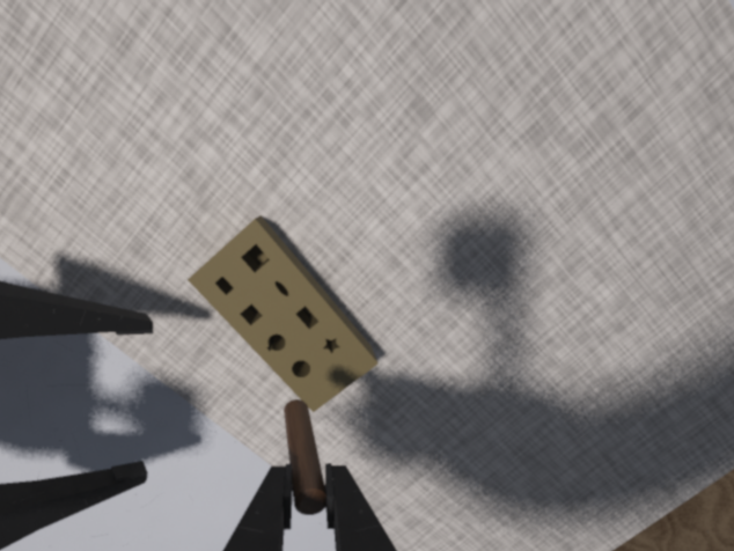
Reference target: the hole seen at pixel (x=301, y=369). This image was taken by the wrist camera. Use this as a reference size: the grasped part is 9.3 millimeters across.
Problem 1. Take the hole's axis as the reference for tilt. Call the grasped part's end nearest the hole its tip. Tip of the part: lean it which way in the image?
Right
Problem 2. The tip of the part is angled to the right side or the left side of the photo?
It is angled to the left side.
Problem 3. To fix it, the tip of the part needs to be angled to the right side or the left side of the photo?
It needs to be angled to the right side.
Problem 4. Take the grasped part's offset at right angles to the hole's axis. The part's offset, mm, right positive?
-2 mm
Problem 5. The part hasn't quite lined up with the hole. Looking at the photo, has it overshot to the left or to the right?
It has overshot to the left.
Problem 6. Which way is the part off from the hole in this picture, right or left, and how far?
Left, 2 mm
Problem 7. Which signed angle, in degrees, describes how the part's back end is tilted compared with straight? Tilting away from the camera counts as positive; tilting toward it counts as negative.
+3°
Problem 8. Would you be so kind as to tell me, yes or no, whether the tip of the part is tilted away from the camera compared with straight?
No
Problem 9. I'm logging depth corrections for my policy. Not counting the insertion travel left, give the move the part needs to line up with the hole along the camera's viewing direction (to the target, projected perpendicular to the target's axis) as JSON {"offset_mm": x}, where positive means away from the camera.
{"offset_mm": 8}
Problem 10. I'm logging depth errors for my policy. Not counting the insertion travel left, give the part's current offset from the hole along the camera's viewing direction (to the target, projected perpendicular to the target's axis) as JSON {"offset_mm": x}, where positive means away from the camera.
{"offset_mm": -8}
